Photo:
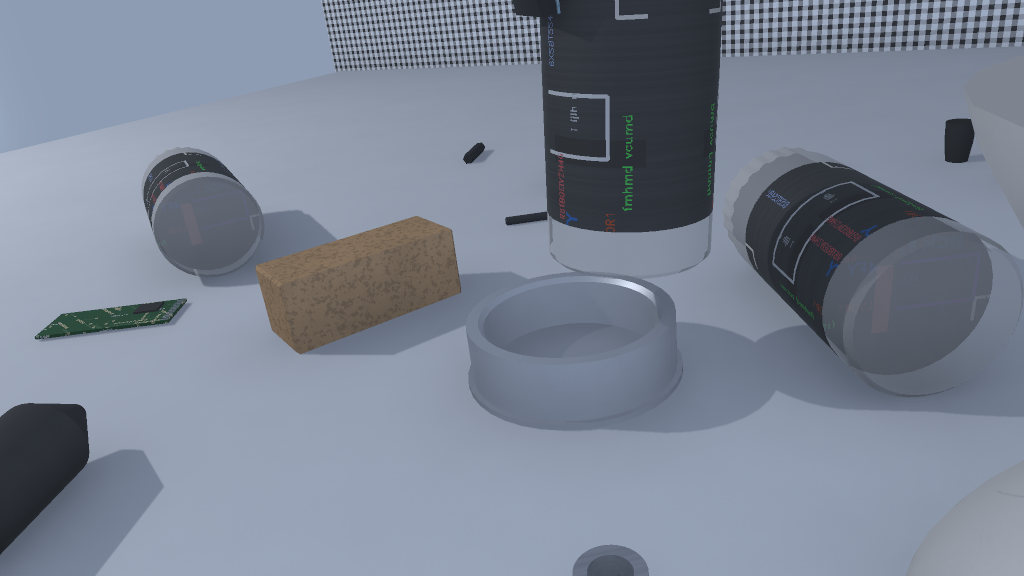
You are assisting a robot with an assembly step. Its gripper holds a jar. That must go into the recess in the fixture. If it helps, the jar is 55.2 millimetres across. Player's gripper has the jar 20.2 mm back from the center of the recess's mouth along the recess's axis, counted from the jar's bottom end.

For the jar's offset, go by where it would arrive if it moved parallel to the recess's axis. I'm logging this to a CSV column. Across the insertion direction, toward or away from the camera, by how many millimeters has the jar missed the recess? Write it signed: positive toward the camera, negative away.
-3.0
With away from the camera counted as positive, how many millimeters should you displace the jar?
-3.0 mm
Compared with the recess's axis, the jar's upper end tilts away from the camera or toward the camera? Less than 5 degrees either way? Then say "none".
none
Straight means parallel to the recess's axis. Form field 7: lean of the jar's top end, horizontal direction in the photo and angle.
Right, 3°
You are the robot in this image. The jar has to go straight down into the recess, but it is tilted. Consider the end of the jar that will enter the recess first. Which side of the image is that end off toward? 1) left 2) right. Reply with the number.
1
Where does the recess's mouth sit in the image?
(569, 312)
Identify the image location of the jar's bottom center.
(628, 251)
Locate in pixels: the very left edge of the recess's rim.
(483, 318)
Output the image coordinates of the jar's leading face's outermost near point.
(634, 279)
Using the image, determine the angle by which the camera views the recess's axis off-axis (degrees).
64
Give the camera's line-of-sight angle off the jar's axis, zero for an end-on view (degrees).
70
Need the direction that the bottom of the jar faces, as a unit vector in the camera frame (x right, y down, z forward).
[0.05, 0.92, 0.38]
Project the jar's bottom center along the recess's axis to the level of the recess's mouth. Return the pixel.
(631, 304)
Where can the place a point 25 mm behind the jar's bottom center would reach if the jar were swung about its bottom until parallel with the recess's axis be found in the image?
(624, 182)
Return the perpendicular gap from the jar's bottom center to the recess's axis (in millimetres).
22.5
